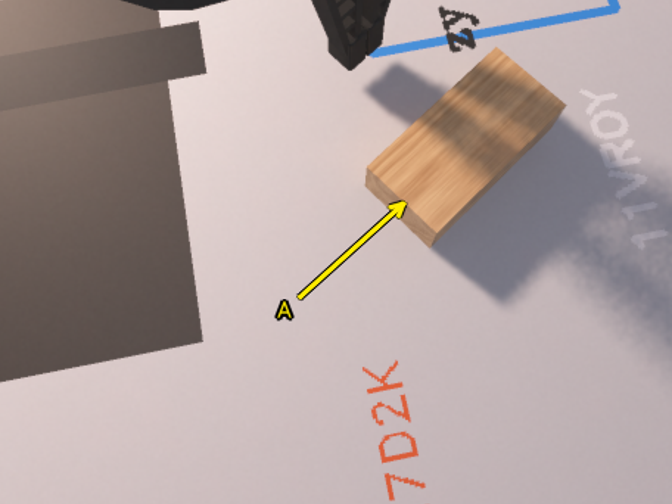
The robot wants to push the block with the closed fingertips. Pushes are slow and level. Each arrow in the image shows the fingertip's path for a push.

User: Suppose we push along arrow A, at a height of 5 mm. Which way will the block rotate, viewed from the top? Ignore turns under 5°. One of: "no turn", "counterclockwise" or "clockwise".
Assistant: no turn
